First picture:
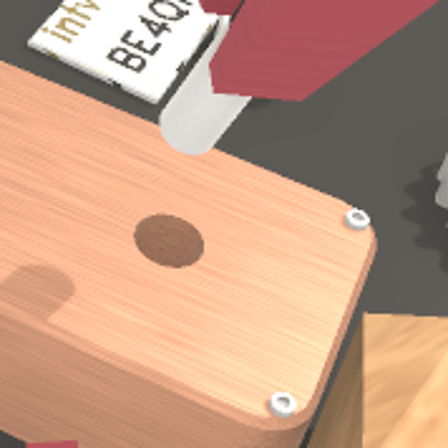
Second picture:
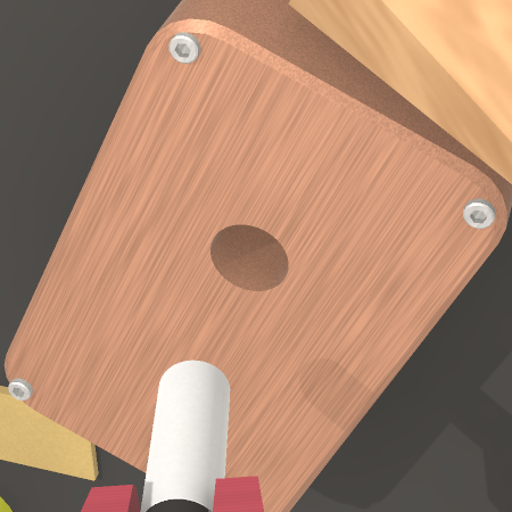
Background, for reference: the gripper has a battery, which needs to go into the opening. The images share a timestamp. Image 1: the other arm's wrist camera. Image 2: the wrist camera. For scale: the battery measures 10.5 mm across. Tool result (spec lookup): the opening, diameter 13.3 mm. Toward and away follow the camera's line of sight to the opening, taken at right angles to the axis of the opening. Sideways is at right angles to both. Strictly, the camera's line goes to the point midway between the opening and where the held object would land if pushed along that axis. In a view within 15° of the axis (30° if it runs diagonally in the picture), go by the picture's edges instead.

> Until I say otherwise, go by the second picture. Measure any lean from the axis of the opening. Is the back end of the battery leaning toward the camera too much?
Yes
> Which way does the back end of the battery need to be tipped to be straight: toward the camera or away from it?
The back end needs to be tipped away from the camera.
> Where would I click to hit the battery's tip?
(194, 388)
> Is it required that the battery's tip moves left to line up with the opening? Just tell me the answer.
yes
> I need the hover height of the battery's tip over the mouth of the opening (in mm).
28.6 mm
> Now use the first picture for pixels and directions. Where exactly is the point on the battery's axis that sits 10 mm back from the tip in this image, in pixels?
(208, 100)
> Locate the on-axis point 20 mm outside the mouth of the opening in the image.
(192, 164)
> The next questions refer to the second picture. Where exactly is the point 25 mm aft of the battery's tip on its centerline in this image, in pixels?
(183, 499)
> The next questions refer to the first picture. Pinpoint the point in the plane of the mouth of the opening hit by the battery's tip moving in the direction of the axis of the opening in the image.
(153, 240)
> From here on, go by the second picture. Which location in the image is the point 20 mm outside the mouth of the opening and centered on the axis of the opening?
(210, 335)
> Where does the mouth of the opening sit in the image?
(249, 258)
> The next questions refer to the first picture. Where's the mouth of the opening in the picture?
(169, 240)
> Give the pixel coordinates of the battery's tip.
(186, 129)
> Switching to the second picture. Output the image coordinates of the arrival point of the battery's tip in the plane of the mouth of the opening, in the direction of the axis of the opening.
(251, 273)
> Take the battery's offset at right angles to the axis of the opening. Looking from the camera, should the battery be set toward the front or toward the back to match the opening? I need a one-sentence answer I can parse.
It should be set toward the front.
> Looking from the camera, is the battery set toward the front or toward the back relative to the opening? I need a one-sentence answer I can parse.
It is set toward the back.
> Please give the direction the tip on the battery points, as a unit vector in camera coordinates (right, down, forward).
[0.04, -0.45, 0.89]
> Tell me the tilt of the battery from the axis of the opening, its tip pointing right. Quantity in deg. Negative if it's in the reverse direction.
-12
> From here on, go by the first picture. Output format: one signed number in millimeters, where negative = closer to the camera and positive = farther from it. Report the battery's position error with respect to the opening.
-1.3
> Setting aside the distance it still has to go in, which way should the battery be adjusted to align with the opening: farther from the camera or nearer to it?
Farther
